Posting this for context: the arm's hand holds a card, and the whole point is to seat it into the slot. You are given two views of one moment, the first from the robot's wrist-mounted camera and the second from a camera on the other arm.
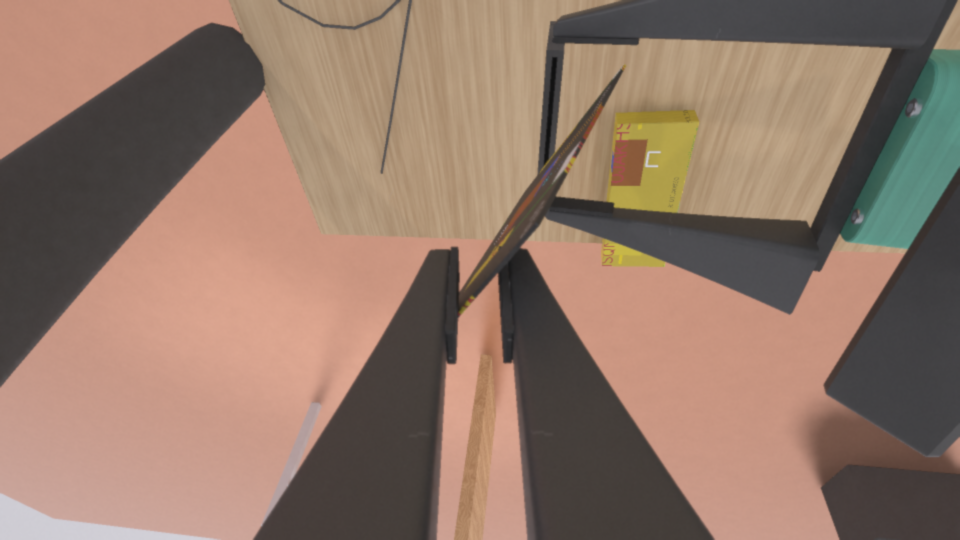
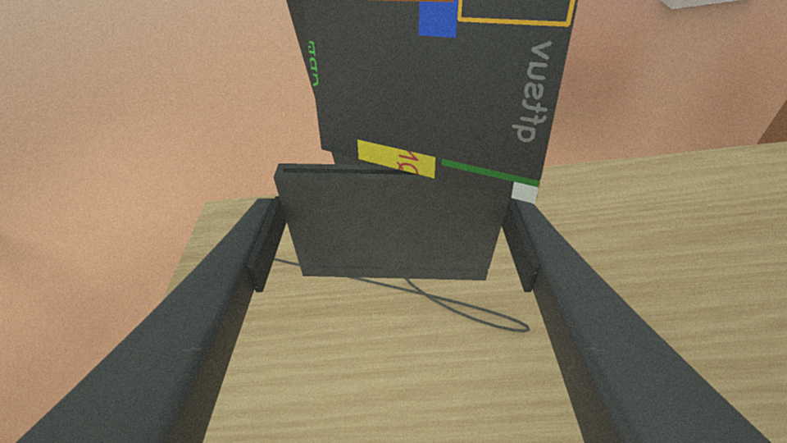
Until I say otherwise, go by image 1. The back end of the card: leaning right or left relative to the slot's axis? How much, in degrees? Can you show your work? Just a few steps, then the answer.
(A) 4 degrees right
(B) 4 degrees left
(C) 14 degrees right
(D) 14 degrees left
Tip at (569, 136)
50 mm back along its center line: (520, 215)
If it were straight, that would be at (569, 218)
The difference has a component of 49.3 px left
At about 4.13 px/mm, that's 49.3 / 4.13 = 11.9 mm
Its back end leans asin(11.9 / 50) = 14° that way, so its tip points right
Answer: D

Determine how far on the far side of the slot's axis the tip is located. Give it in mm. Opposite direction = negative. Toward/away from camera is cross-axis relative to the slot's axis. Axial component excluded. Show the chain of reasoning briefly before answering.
Image 1: tip at (569, 136), slot at (547, 142)
Image 2: tip at (414, 172), slot at (393, 172)
Let g be the gap along the axis, d the offset away from image 1's camera, and s the offset to the right in image 1
s ≈ 7.0 mm
In image 1 it looks -2.4 mm out along the axis: 0.39 g + 0.92 d - 0.05 s = -2.4
In image 2 it looks -0.2 mm out along the axis: 0.77 g - 0.01 d - 0.64 s = -0.2
Solving: g = 5.5 mm, d = -4.6 mm
Answer: -4.6

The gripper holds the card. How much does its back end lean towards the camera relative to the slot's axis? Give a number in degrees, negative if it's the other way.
0

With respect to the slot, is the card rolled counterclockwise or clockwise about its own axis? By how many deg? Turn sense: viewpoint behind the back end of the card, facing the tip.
Clockwise, 30 degrees

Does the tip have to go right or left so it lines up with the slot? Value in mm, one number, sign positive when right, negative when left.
-7.0

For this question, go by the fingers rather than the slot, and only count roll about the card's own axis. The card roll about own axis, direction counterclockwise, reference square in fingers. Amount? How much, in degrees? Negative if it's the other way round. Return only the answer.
-30
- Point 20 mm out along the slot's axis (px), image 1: (545, 169)
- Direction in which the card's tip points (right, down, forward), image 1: [0.38, -0.59, 0.71]
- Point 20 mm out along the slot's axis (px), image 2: (392, 98)
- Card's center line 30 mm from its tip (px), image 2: (416, 24)
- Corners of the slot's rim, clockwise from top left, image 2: (286, 168), (501, 171), (502, 176), (285, 172)
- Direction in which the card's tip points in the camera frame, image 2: [0.02, 0.84, 0.54]
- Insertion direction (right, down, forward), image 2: [0.00, 0.68, 0.73]
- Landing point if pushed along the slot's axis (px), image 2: (413, 190)
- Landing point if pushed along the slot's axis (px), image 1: (569, 129)

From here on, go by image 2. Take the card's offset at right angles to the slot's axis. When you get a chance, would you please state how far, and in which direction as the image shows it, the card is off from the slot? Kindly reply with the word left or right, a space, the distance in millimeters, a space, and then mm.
right 4.9 mm

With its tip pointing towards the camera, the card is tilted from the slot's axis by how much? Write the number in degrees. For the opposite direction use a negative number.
14
